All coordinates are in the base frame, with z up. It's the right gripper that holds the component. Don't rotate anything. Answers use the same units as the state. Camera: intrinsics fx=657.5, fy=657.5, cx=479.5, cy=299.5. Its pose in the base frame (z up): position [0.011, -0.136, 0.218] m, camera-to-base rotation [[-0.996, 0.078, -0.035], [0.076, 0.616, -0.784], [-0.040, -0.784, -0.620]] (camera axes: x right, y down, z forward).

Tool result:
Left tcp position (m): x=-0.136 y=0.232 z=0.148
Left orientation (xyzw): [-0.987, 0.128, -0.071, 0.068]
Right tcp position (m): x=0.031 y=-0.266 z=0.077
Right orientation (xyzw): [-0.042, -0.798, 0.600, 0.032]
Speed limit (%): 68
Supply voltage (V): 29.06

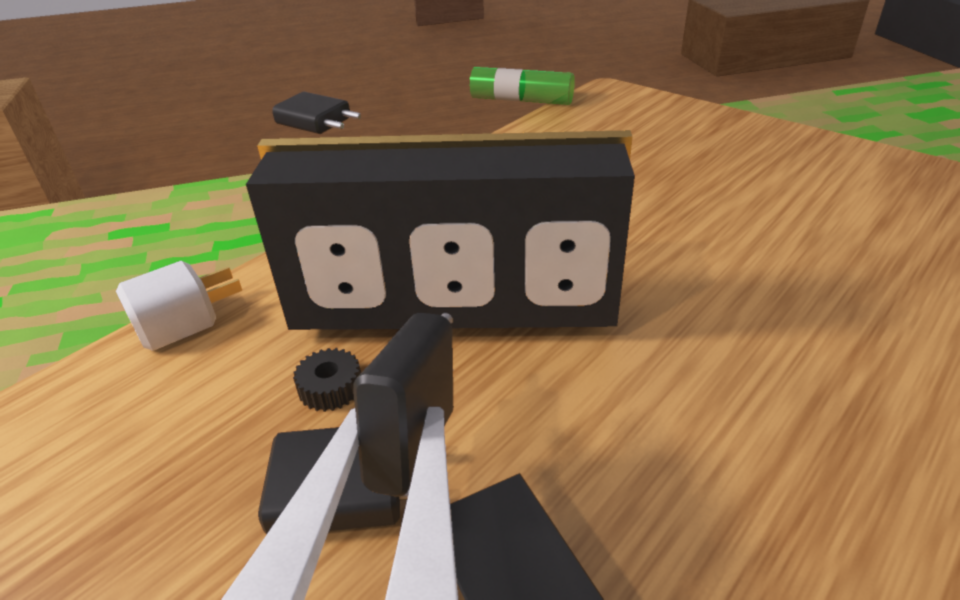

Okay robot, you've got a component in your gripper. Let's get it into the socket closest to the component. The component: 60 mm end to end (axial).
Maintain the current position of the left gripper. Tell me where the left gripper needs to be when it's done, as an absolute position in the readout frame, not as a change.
x=-0.136 y=0.232 z=0.148
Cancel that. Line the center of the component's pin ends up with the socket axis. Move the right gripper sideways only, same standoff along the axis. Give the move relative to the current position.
x=0.001 y=0.000 z=-0.001
